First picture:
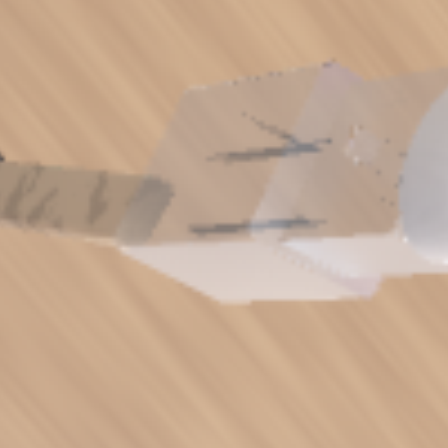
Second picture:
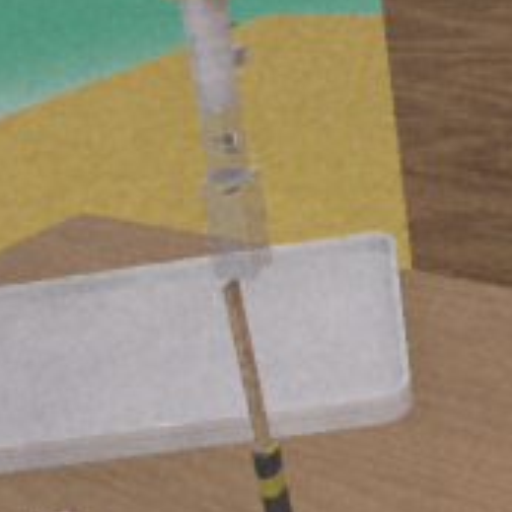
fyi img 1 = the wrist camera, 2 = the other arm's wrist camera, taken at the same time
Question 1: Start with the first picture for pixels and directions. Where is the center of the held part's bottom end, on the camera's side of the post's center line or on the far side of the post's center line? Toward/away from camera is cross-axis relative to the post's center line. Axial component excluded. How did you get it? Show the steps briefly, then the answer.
The first picture: leading end at [205, 195], post at [145, 212]
The second picture: leading end at [244, 271], post at [230, 284]
Let g be the gap along the axis, d the offset away from the first picture's camera, and s the offset downward in the first picture
s ≈ -1.7 mm
In the first picture it looks 3.9 mm out along the axis: 0.34 g + 0.94 d + 0.01 s = 3.9
In the second picture it looks 2.2 mm out along the axis: 0.93 g - 0.05 d - 0.36 s = 2.2
Solving: g = 1.9 mm, d = 3.5 mm
Answer: Far side
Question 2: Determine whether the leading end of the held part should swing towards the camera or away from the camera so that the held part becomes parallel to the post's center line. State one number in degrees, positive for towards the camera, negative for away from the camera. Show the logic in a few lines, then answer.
Leading end at [205, 195]
30 mm back along its center line: [409, 173]
If it were straight, that would be at [387, 215]
The difference has a component of 17.2 px away from the camera
At about 14.98 px/mm, that's 17.2 / 14.98 = 1.1 mm
Its rear end leans asin(1.1 / 30) = 2° that way, so its leading end points towards the camera
Answer: -2
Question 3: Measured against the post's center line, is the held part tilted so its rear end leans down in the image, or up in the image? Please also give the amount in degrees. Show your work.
Leading end at [205, 195]
30 mm back along its center line: [409, 173]
If it were straight, that would be at [387, 215]
The difference has a component of 45.5 px up in the image
At about 16.51 px/mm, that's 45.5 / 16.51 = 2.8 mm
Its rear end leans asin(2.8 / 30) = 5° that way, so its leading end points down in the image
Answer: 5° up
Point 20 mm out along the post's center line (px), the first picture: [254, 227]
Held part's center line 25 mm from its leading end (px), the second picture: [227, 161]
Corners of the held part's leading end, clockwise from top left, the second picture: [213, 280], [236, 263], [273, 263], [252, 280]
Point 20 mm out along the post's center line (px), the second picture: [212, 200]
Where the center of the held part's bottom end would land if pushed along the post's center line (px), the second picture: [245, 279]
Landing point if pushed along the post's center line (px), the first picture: [196, 194]
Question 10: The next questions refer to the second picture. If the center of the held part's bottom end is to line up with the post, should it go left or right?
Left
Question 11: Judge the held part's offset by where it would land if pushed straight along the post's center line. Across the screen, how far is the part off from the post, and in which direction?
3.7 mm to the right
